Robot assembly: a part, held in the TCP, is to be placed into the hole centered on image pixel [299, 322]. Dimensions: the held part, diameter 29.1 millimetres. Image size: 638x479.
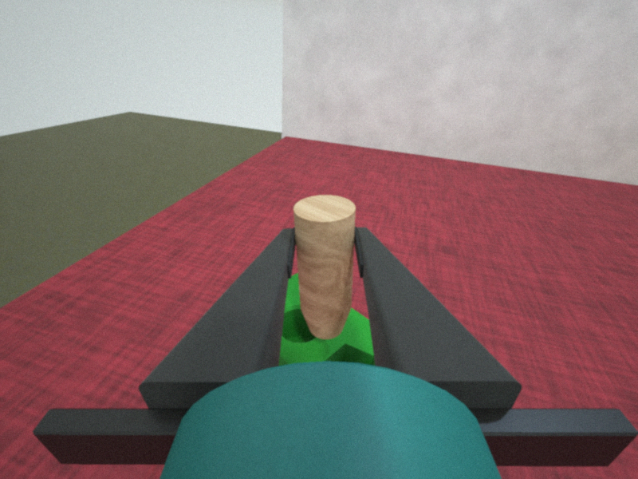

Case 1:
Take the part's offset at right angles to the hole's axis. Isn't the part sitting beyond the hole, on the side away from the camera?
No

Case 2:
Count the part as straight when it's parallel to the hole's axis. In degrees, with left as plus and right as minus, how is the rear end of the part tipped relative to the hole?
+5°

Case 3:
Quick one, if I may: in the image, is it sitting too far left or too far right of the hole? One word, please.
right

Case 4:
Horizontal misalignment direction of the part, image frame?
right

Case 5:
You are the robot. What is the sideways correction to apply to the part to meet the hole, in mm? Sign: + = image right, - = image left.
-16.7 mm
